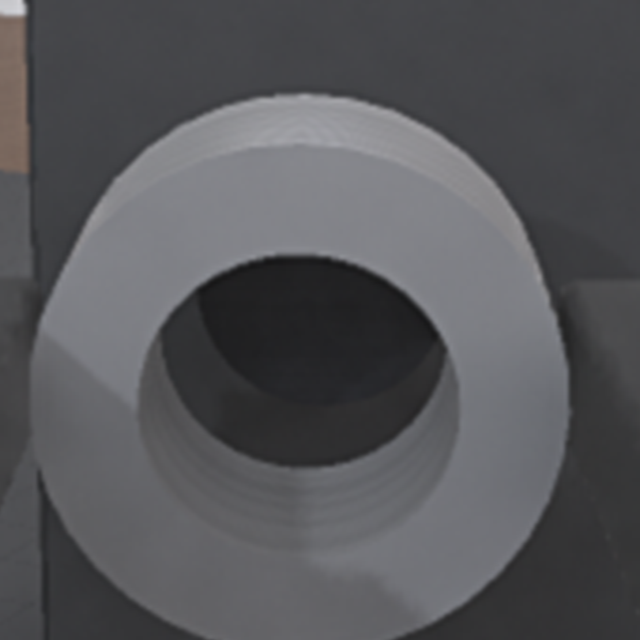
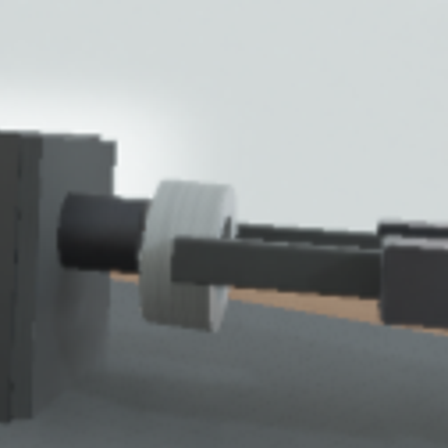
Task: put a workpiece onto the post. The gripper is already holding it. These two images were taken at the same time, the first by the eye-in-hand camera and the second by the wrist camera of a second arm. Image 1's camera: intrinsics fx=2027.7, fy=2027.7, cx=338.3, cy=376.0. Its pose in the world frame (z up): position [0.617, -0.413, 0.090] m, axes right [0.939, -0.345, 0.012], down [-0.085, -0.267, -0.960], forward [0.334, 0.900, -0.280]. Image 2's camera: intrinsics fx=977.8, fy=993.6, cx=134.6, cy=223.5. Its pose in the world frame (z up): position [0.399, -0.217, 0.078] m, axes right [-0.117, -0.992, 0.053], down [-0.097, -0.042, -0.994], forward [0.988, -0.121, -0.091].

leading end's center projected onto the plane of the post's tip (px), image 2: (143, 249)
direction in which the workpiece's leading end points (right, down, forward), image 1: [0.01, -0.32, 0.95]
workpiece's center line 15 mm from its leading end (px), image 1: (300, 391)
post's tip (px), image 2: (145, 236)
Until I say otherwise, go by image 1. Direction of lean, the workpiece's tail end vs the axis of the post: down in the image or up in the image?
down
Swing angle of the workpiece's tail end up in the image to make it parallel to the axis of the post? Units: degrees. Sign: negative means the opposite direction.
2
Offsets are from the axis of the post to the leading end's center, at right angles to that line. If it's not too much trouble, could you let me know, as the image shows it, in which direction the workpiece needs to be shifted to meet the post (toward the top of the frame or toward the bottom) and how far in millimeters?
Toward the top of the frame, 3.4 mm
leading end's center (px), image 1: (304, 333)
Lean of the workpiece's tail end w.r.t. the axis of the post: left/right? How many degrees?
left, 1°
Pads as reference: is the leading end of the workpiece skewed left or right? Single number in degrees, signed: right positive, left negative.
1
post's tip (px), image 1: (324, 283)
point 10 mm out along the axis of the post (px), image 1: (325, 312)
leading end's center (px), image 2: (157, 250)
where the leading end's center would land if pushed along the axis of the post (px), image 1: (304, 322)
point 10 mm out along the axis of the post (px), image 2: (180, 239)
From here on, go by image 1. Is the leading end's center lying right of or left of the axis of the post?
left
